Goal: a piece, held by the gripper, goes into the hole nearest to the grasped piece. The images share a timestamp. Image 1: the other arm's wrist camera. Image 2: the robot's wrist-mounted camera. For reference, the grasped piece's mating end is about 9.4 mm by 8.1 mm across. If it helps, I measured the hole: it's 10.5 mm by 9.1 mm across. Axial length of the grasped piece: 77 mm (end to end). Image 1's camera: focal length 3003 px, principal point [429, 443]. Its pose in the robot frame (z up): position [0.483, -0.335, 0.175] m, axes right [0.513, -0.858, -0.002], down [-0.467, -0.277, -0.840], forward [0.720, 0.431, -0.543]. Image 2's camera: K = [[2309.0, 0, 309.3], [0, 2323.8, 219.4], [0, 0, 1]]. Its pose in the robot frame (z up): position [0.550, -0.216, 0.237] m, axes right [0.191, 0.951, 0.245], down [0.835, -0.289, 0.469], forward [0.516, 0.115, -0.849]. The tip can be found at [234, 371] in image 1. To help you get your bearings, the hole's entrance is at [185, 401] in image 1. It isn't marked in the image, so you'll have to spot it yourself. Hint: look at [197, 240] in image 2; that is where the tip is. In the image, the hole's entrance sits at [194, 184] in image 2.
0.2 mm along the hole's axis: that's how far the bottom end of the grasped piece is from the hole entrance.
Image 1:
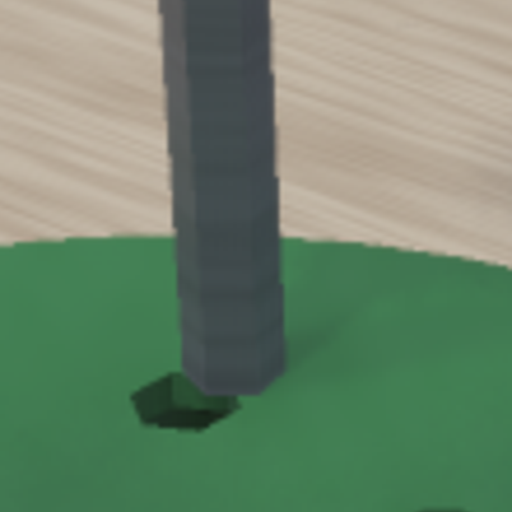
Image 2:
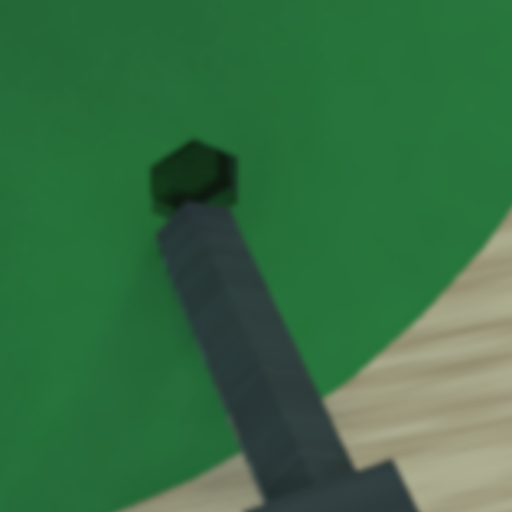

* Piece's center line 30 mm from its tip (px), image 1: [218, 71]
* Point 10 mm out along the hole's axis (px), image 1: [180, 305]
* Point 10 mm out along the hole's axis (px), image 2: [215, 231]
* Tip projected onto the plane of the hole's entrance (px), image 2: [197, 239]
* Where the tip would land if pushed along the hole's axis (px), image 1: [234, 373]

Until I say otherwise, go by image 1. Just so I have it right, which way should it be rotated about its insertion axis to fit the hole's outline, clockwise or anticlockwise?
Clockwise

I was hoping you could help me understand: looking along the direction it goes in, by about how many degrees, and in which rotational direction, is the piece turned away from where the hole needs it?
14° counterclockwise

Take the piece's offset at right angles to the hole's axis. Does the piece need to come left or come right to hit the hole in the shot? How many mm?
Left, 4.6 mm

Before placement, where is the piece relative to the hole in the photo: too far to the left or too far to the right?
It's too far to the right.

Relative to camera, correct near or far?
Near

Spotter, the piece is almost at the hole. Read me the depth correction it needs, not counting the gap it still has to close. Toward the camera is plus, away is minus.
+4.4 mm

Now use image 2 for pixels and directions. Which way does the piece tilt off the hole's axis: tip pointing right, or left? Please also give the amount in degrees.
Left, 1°

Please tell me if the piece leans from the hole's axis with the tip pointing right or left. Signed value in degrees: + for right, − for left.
-1
